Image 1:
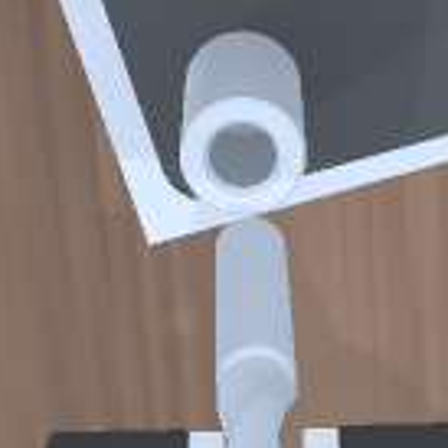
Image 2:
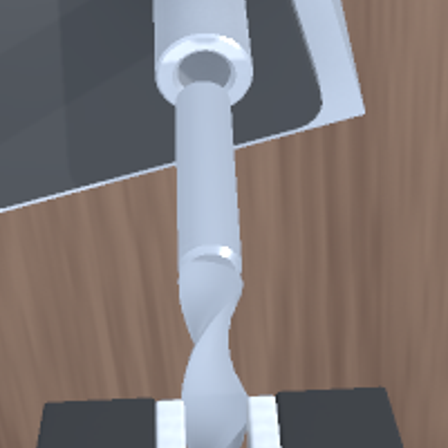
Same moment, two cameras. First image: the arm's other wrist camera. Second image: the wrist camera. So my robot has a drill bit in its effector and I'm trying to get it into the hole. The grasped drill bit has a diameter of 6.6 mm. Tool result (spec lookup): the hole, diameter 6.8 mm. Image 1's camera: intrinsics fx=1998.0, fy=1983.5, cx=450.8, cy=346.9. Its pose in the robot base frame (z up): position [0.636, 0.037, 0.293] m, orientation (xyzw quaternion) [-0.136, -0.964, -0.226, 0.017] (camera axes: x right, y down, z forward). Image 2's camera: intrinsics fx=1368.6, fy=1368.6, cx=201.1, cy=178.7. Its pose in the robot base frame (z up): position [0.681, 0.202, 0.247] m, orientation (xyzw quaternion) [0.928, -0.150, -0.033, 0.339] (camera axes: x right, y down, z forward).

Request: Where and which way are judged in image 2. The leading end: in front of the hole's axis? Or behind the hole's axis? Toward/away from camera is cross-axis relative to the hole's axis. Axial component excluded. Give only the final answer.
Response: in front
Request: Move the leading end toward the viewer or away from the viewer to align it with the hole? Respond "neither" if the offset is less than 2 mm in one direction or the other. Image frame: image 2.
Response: away
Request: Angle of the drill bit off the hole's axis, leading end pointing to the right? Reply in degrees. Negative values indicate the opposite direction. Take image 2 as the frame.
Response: 1
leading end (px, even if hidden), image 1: [250, 246]
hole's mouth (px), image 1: [243, 158]
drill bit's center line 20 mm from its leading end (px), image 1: [254, 334]
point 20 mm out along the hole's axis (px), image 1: [243, 234]
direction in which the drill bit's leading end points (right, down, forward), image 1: [-0.11, -0.43, 0.90]
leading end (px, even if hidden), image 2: [202, 100]
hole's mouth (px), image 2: [204, 76]
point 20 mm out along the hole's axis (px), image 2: [211, 175]
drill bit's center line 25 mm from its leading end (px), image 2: [209, 241]
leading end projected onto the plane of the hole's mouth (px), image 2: [199, 45]
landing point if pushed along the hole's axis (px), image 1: [249, 202]
